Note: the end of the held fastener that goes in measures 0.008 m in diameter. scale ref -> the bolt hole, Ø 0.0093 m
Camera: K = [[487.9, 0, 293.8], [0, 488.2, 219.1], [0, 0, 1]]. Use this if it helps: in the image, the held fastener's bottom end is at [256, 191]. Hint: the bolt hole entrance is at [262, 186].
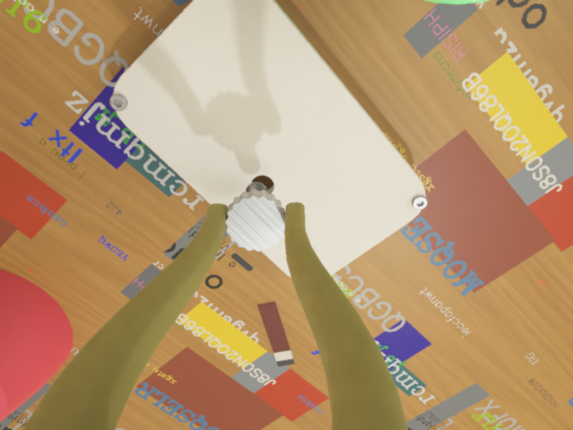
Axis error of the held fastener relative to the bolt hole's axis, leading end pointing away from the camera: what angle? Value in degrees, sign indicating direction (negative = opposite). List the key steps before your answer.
If it were straight, the held fastener would be seen about 27° from end-on
It's seen about 21° from end-on
Its back end leans 27 - 21 = 6° towards the camera, so its leading end points away from the camera
So: 6
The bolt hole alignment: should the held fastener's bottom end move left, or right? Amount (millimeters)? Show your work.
Leading end at [256, 191], bolt hole at [262, 186]
Gap along the axis ≈ 10.3 mm
Pushed straight in, it lands at [258, 179]
Its miss has a component of 5.2 px left
Scale that way ≈ 2.59 px/mm
Offset = 5.2 / 2.59 = 2.0 mm
So: 2.0 mm right
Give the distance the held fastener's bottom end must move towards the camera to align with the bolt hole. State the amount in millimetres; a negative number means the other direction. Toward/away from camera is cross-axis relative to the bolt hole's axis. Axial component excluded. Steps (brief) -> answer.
Leading end at [256, 191], bolt hole at [262, 186]
Gap along the axis ≈ 10.3 mm
Pushed straight in, it lands at [258, 179]
Its miss has a component of 5.8 px towards the camera
Scale that way ≈ 2.33 px/mm
Offset = 5.8 / 2.33 = 2.5 mm
So: -2.5
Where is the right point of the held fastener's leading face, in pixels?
[266, 192]
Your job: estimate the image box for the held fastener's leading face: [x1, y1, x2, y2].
[245, 181, 266, 201]
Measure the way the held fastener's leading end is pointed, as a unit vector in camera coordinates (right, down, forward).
[-0.07, -0.42, 0.91]
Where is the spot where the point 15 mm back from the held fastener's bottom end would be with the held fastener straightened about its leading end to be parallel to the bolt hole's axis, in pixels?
[253, 211]
